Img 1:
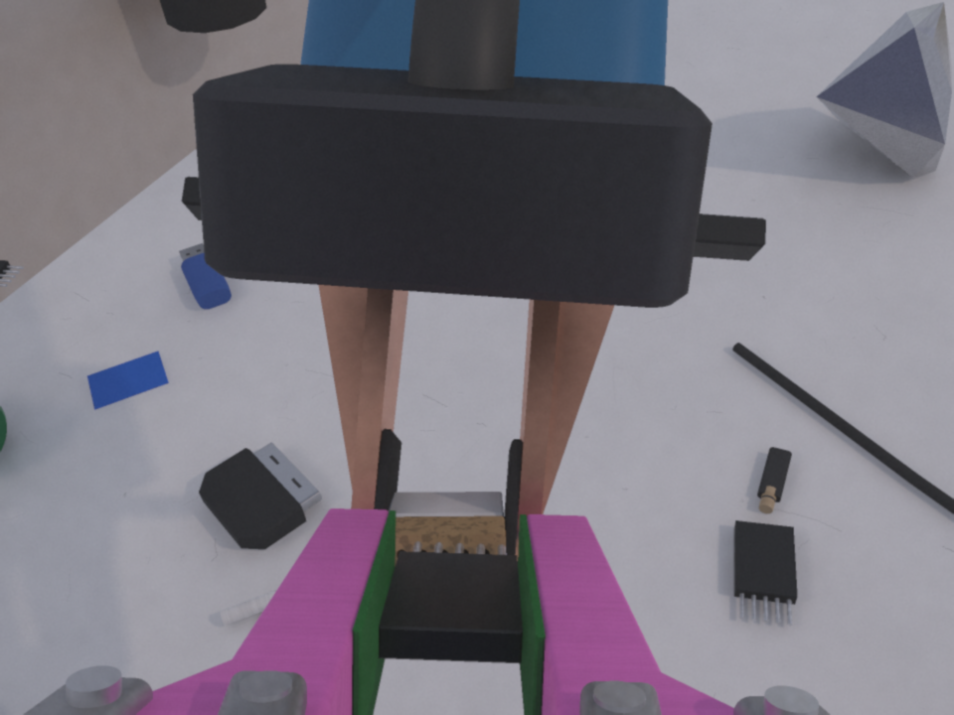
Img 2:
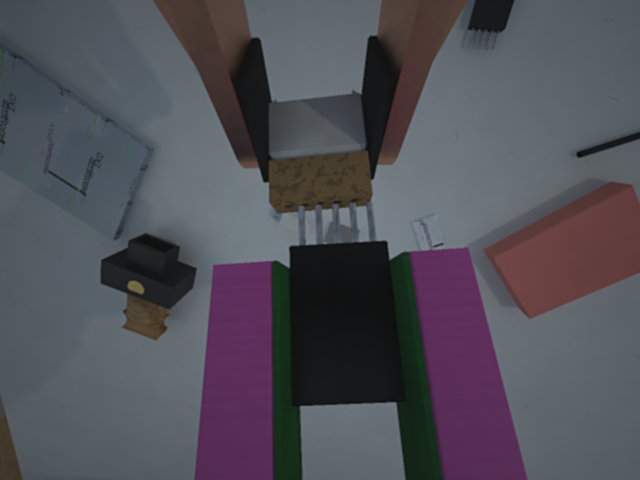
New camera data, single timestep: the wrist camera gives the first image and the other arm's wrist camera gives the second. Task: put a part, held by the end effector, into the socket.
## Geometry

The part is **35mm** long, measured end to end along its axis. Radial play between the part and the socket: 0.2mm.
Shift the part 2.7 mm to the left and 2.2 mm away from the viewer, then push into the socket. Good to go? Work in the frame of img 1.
No. Turn the part 2° anticlockwise, as seen from its back end. Then make that move, and guide it straight in.
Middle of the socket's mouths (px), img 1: [443, 555]
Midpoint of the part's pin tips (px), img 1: [459, 546]
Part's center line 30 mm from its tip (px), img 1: [451, 627]
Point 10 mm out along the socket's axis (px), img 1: [440, 578]
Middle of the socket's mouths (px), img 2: [321, 203]
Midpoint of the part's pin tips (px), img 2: [335, 205]
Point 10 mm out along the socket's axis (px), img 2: [324, 249]
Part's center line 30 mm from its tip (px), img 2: [345, 364]
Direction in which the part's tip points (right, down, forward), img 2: [-0.05, -0.97, 0.24]
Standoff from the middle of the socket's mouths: 1.3 mm
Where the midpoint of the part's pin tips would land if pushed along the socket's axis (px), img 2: [334, 199]
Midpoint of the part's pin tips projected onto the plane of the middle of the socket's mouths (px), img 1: [460, 544]
